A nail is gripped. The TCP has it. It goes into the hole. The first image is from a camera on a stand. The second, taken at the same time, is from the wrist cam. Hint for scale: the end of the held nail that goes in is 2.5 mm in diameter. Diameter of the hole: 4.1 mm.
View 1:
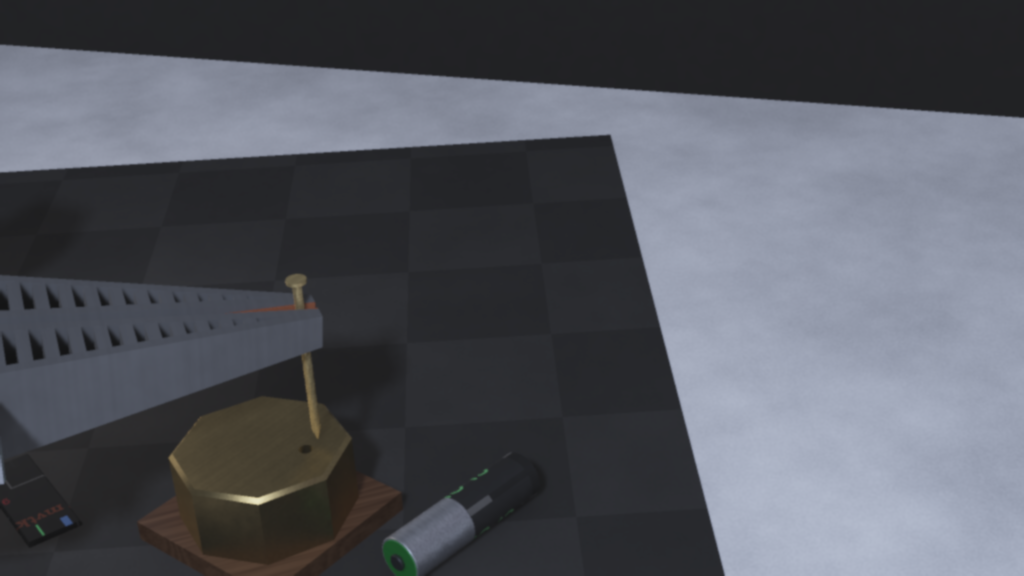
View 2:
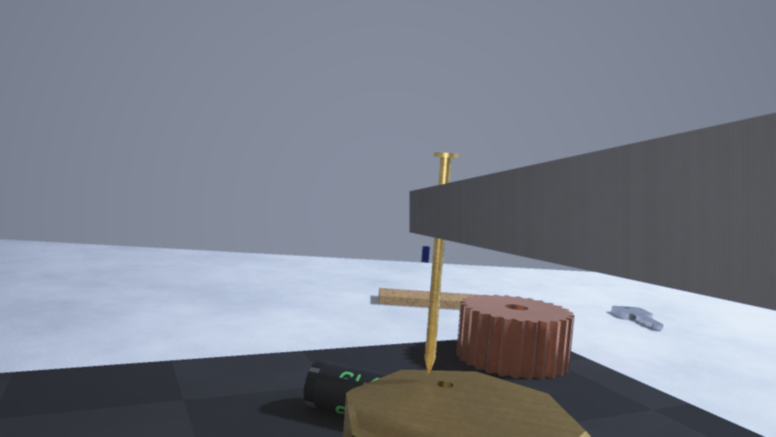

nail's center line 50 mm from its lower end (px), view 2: (445, 158)
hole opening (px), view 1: (305, 449)
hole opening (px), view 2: (444, 384)
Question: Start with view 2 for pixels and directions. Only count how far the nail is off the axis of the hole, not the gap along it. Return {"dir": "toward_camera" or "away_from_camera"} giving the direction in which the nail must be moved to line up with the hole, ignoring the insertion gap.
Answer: {"dir": "toward_camera"}
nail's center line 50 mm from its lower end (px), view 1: (296, 283)
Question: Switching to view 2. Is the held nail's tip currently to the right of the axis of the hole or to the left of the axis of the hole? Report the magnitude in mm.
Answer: left, 3.9 mm
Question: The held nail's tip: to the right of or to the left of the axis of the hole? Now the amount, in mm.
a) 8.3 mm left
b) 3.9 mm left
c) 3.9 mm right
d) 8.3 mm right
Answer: b
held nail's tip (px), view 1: (317, 438)
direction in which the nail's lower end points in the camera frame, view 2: [-0.07, 0.99, 0.08]
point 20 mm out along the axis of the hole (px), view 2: (451, 298)
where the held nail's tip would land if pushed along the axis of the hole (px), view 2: (428, 380)
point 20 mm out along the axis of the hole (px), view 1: (297, 389)
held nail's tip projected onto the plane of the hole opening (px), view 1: (318, 443)
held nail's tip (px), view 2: (428, 373)
